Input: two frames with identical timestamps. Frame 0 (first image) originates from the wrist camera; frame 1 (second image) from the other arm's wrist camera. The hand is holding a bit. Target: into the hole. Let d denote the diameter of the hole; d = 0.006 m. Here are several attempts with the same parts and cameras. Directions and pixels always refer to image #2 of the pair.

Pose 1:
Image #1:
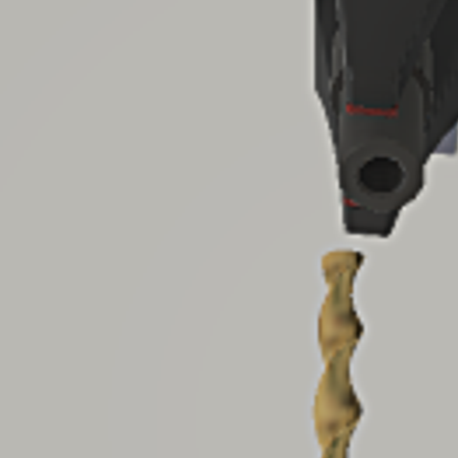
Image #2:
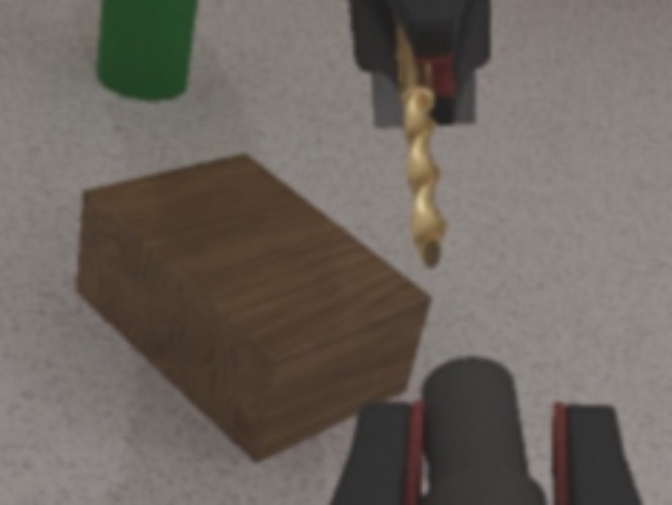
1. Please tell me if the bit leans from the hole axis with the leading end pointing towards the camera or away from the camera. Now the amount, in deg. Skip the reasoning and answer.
0 deg
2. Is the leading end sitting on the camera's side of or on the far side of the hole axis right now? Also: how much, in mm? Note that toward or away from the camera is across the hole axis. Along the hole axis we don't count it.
camera's side, 5.0 mm

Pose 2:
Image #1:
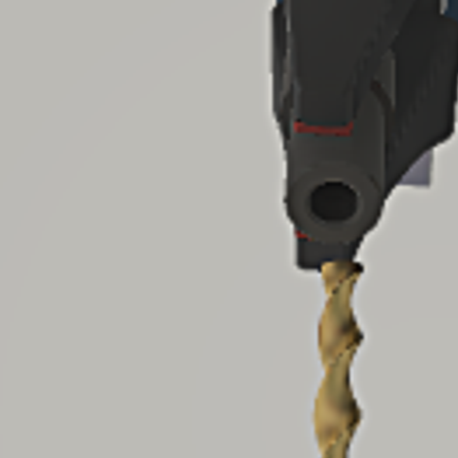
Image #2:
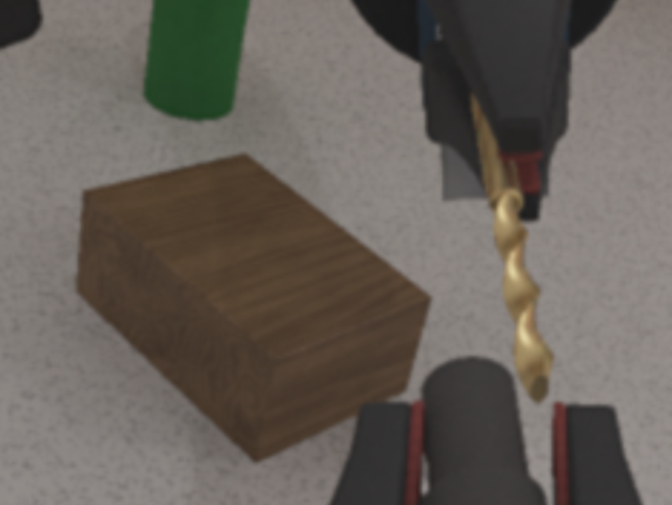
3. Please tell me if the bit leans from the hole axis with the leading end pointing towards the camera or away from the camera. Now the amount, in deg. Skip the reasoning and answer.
0 deg
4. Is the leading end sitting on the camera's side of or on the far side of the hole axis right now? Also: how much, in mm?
far side, 2.4 mm
